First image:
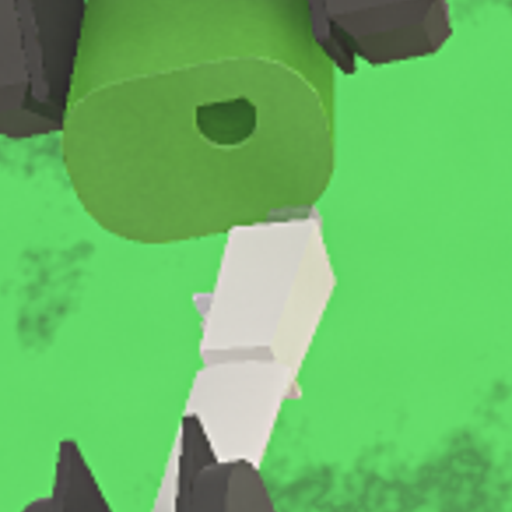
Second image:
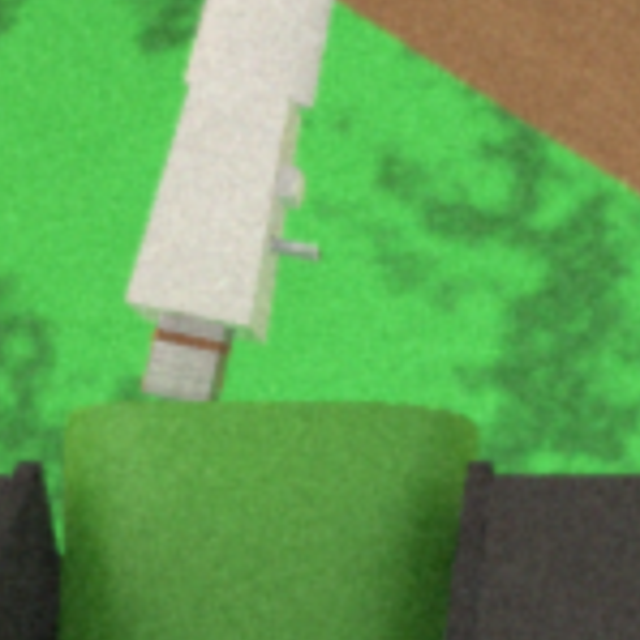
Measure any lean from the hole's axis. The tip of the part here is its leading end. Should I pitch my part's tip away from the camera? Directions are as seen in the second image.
No.
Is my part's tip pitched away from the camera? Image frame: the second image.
Yes.
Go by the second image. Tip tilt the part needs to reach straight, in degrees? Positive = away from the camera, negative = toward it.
-3.3°
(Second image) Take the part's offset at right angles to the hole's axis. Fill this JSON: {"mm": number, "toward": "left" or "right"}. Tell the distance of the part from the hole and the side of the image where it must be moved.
{"mm": 2.1, "toward": "right"}
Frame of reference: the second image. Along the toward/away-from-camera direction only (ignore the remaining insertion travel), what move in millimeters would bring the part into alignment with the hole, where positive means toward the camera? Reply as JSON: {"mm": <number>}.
{"mm": 10.7}
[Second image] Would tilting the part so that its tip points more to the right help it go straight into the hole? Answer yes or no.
yes
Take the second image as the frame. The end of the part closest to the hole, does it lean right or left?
It leans left.
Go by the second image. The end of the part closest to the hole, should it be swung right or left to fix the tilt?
It should be swung right.
